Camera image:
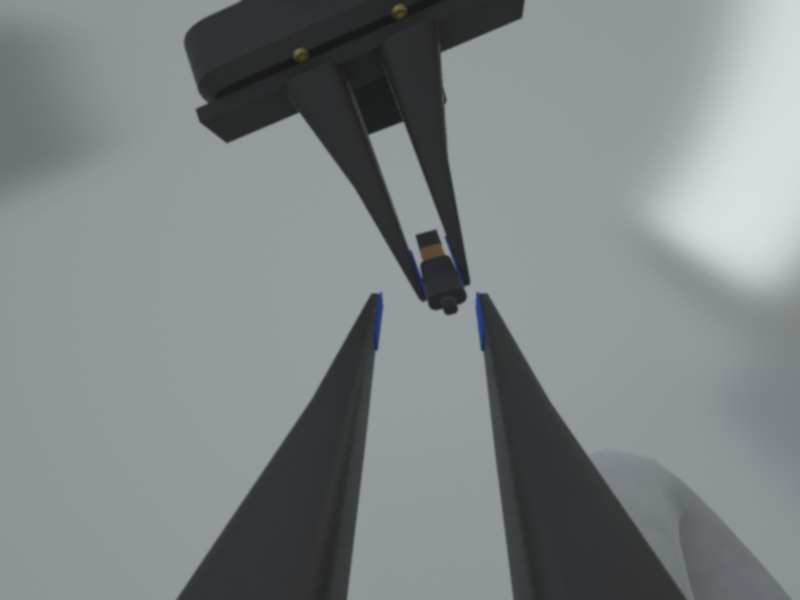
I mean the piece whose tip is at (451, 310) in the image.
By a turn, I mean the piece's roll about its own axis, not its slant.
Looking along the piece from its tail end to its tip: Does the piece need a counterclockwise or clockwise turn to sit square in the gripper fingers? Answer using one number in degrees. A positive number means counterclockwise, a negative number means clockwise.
-6
